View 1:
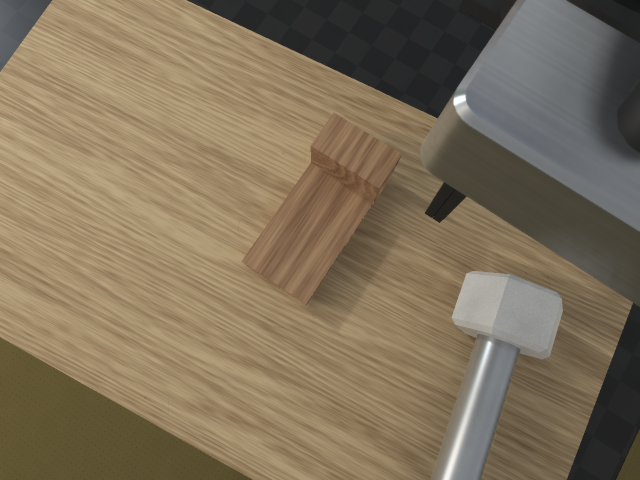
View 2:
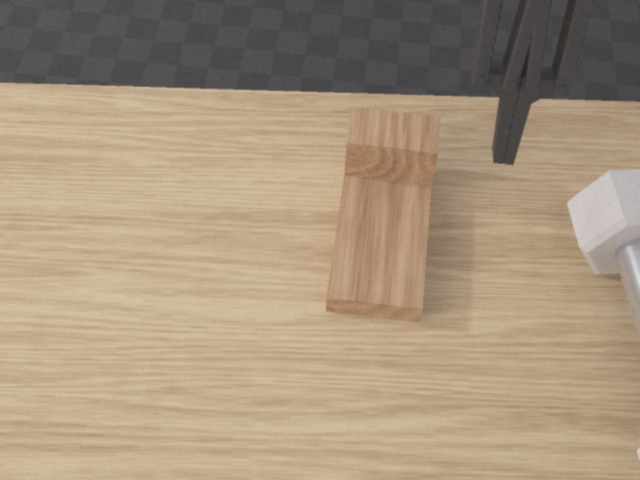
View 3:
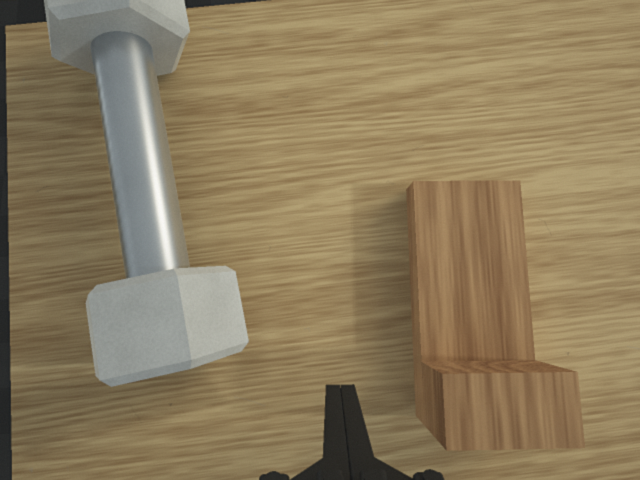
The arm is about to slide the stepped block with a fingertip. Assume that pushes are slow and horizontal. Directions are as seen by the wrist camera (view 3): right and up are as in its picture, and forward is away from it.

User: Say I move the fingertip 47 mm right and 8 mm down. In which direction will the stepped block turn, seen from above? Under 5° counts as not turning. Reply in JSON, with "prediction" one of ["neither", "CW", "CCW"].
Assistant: {"prediction": "CCW"}

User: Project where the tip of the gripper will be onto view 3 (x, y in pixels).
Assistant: [467, 426]

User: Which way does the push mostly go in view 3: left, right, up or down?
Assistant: right
